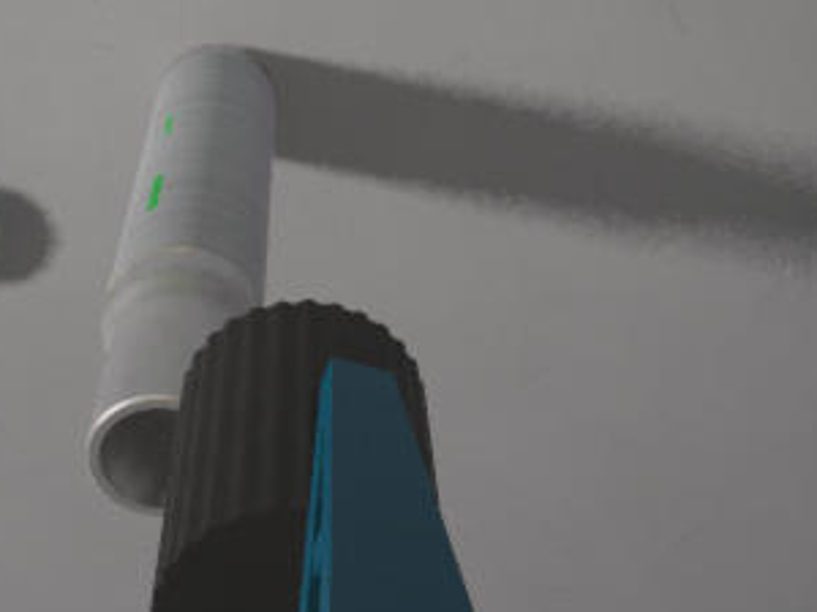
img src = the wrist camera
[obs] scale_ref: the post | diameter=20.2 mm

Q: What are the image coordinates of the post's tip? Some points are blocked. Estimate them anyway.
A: x=161, y=459

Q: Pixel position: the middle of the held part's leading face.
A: x=303, y=401

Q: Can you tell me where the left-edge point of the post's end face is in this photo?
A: x=88, y=453

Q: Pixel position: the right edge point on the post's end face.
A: x=235, y=464

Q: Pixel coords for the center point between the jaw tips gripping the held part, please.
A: x=310, y=495

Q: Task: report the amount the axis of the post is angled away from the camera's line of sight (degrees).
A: 45 deg

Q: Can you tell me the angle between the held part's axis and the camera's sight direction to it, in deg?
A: 43 deg

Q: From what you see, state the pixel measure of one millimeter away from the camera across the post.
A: 6.1

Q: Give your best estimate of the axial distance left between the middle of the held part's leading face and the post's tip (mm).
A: 16.9 mm

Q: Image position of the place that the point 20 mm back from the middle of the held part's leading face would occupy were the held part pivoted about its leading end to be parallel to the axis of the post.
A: x=301, y=561

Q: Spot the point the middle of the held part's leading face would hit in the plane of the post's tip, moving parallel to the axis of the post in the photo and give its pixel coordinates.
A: x=304, y=300

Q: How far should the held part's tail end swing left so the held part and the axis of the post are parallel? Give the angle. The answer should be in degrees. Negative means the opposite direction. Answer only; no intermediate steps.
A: 0

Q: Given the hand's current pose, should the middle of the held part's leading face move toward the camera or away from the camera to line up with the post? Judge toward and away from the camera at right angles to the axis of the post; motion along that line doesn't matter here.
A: away
